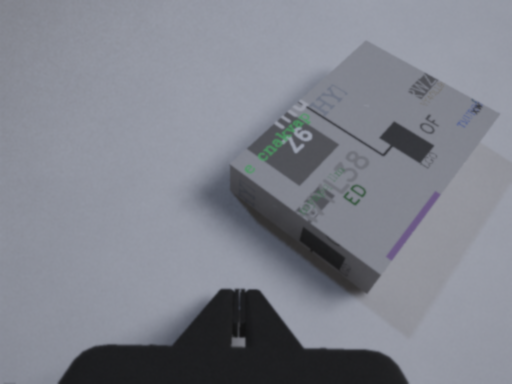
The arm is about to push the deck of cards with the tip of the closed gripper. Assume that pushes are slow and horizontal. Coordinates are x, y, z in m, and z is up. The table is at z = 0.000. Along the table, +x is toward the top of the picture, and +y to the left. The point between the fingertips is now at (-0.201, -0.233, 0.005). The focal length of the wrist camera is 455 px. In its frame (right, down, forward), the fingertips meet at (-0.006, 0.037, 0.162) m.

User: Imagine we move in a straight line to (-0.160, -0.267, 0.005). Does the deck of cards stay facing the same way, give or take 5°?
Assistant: Yes.

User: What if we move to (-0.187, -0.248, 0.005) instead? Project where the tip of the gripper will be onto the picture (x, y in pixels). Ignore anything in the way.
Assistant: (280, 259)

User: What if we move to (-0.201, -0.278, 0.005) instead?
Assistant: (366, 297)

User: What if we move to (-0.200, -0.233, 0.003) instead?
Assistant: (239, 294)

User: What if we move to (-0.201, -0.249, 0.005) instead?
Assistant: (285, 295)

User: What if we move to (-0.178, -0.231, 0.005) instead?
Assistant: (237, 236)

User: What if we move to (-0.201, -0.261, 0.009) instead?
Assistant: (320, 292)
